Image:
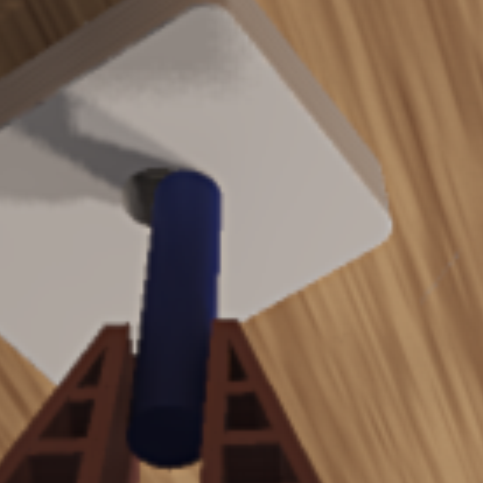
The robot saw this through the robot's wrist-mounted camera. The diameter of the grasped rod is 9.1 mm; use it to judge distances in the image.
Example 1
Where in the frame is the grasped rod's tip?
(188, 198)
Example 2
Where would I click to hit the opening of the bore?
(158, 198)
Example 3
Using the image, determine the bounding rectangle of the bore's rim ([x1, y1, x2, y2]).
[120, 167, 195, 228]
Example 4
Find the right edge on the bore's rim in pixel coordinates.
(195, 199)
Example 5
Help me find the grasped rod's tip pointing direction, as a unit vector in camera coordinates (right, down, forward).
[-0.09, -0.58, 0.81]
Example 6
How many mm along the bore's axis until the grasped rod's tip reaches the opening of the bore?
0.5 mm
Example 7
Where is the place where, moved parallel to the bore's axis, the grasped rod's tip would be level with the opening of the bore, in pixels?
(188, 196)
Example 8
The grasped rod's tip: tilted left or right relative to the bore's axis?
right
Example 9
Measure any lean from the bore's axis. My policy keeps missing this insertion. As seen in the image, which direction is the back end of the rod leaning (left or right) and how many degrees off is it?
Left, 2 degrees
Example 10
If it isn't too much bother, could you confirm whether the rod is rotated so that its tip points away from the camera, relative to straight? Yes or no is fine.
Yes
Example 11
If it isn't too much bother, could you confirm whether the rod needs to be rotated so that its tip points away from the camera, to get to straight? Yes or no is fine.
No
